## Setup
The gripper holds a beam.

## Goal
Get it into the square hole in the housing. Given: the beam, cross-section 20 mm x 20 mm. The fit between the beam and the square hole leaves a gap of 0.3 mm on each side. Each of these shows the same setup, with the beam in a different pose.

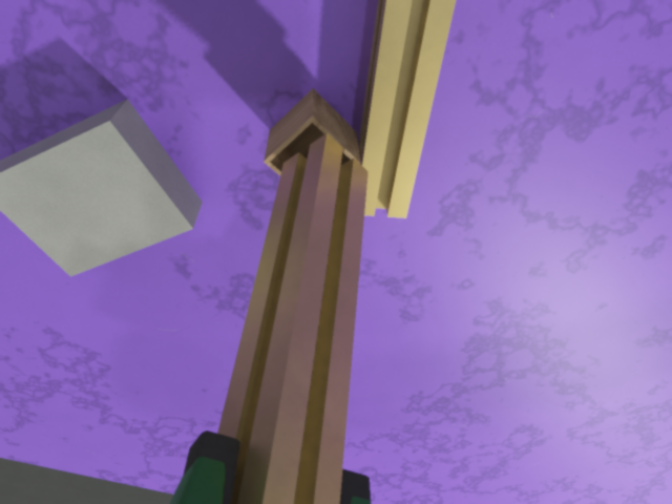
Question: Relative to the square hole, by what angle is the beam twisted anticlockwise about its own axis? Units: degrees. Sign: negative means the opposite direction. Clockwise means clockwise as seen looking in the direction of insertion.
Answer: -1

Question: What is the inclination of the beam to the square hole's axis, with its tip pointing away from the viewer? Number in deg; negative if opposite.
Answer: -14

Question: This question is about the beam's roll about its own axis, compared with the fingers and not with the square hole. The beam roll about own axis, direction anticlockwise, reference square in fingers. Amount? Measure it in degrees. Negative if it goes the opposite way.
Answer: -17

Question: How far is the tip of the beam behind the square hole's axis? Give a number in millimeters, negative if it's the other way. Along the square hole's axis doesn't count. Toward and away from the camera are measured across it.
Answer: -1
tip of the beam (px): (325,167)
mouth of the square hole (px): (312,162)
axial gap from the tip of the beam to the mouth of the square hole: 5 mm

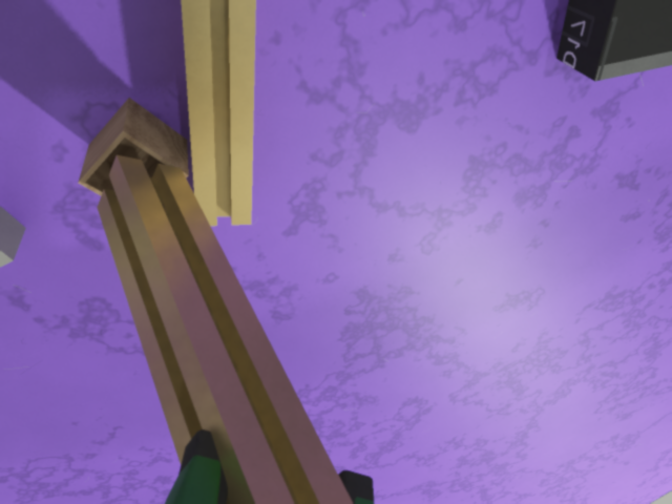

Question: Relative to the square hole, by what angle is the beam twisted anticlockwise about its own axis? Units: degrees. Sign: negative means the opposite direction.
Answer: 17

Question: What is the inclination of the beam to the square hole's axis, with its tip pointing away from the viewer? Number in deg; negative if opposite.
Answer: -3

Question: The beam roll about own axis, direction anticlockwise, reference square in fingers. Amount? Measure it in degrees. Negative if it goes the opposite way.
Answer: 0

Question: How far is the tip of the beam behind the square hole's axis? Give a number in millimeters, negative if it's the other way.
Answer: 1
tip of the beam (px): (139,187)
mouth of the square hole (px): (134,179)
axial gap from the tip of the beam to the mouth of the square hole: 3 mm

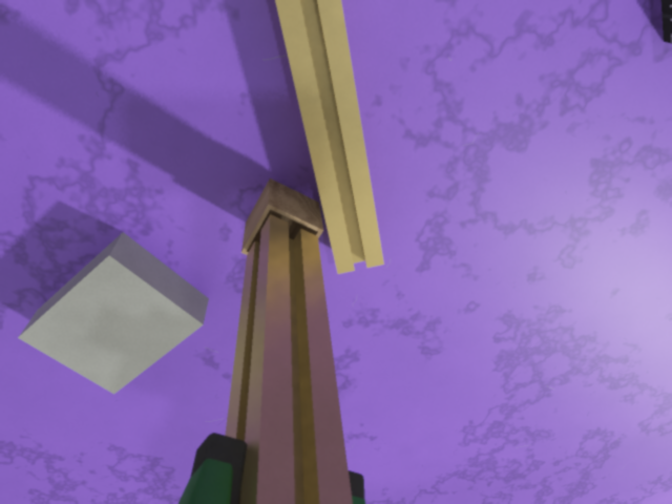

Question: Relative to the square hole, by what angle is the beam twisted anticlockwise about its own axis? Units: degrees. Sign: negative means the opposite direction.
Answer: 0

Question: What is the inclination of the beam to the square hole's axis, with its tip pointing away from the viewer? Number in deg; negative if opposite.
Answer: 0

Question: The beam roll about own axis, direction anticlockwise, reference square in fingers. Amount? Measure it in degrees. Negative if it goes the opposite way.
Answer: 0

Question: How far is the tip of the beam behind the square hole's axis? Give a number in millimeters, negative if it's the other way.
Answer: 0
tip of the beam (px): (282,246)
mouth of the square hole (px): (282,241)
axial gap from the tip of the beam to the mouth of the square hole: 4 mm

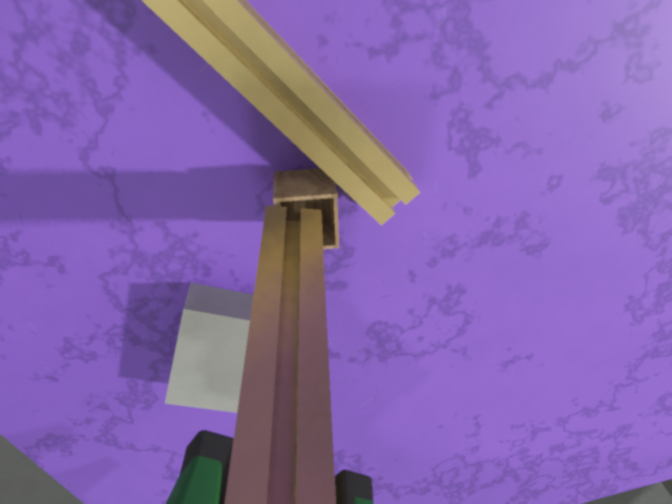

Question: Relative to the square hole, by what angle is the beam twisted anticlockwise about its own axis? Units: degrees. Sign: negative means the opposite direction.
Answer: -9

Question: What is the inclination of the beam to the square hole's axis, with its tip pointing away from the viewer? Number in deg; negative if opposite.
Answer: -3

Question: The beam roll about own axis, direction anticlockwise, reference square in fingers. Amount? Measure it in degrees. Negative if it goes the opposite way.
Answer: 24

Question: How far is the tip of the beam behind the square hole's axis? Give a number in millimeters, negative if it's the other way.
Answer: 1
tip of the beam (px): (291,230)
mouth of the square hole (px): (307,224)
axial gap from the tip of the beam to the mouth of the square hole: 3 mm

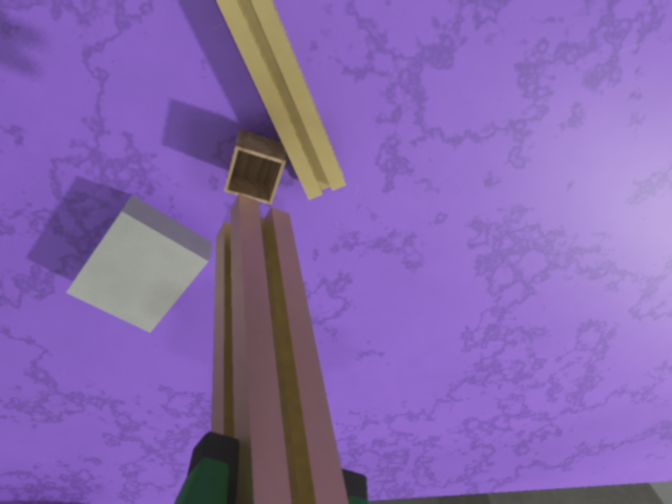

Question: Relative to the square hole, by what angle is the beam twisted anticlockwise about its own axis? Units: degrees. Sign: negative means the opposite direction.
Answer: -10

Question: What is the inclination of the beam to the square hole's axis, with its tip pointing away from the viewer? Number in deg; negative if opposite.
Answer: -4

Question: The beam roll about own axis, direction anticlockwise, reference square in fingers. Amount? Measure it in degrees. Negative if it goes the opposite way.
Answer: 0

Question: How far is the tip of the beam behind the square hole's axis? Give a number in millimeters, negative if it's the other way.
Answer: -5
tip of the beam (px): (252,225)
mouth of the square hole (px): (254,176)
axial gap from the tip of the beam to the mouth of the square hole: 55 mm

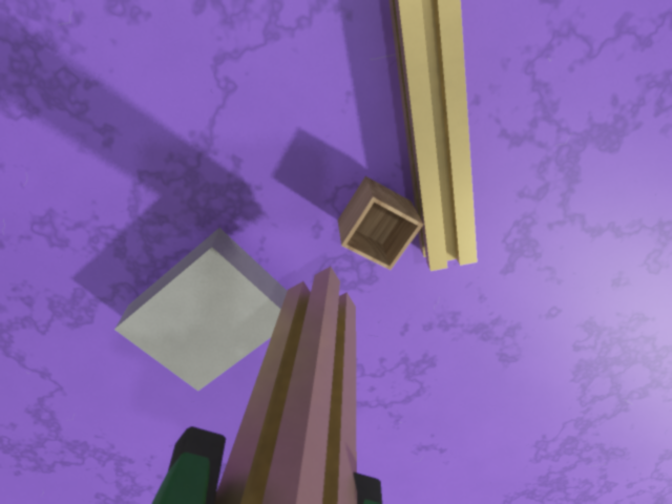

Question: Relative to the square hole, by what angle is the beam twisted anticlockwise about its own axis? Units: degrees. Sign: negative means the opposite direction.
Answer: -29

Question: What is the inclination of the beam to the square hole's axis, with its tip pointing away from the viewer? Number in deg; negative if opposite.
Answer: 10

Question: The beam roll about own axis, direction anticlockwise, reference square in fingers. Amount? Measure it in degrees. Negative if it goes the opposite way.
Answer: -30

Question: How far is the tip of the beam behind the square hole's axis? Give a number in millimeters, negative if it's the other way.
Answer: 20
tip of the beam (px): (322,298)
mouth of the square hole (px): (382,235)
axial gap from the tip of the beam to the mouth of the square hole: 6 mm

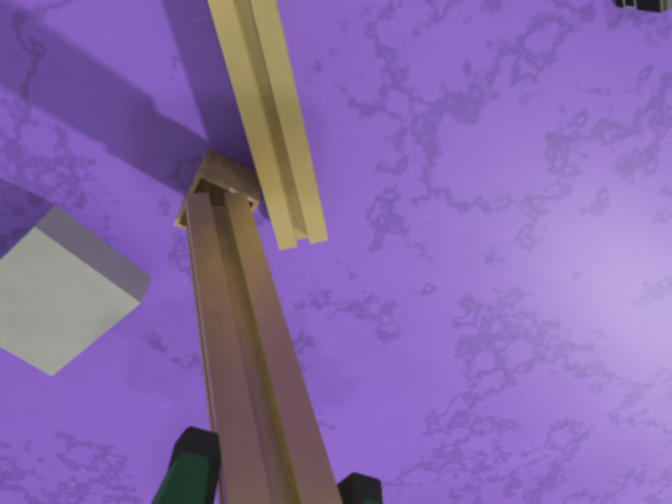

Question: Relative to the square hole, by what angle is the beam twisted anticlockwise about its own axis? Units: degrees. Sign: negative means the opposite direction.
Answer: 23

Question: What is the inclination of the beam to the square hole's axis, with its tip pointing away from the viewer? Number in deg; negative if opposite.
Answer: -4

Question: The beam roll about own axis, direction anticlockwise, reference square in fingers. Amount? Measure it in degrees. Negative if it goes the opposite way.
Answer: 22

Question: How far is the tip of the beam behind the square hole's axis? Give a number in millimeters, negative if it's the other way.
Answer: -2
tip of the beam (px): (215,217)
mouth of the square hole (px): (216,213)
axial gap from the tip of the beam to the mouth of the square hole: 7 mm
